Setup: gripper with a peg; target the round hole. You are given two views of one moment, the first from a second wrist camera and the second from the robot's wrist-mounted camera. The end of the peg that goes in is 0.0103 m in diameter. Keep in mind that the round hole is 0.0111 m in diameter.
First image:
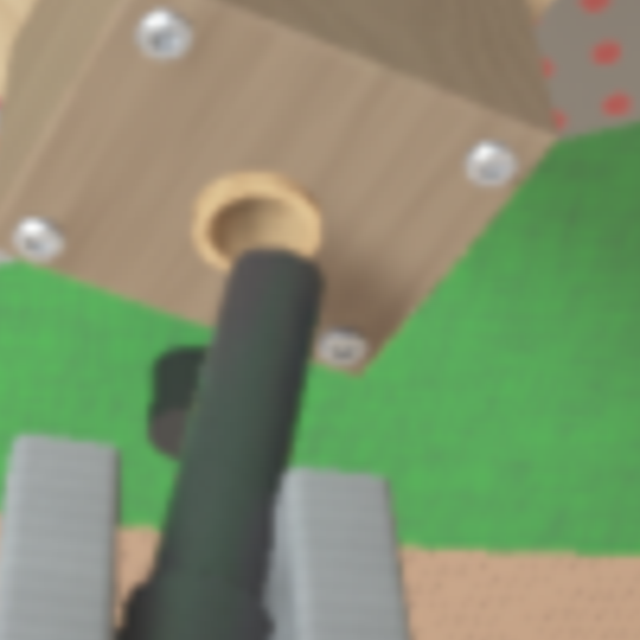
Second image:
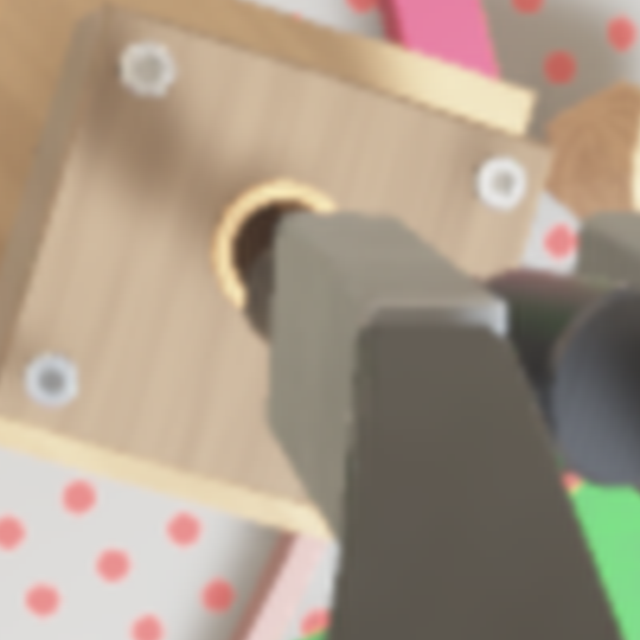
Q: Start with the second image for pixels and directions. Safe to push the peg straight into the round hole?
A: Not yet. Tilt the peg's tail end 10° to the left, pivoting on its tip. Shift the peg 1.6 mm to the right and 3.2 mm toward the top of the picture. Then guide it straight in.
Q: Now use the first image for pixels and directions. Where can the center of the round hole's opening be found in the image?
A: (257, 232)
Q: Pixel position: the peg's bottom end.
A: (278, 273)
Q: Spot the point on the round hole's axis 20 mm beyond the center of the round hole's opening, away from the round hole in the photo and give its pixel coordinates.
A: (258, 368)
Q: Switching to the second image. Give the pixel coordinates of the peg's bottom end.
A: (287, 294)
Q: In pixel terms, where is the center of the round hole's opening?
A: (283, 252)
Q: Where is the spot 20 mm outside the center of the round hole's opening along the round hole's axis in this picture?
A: (330, 270)
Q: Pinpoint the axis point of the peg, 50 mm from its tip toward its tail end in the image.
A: (559, 369)
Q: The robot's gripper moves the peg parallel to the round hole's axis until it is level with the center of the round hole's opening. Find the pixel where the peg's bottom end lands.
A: (268, 285)
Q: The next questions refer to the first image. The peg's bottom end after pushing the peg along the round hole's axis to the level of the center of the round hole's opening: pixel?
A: (276, 212)
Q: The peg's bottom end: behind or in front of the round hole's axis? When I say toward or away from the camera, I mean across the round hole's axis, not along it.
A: In front
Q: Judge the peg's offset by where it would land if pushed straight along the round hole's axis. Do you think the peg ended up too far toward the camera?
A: Yes
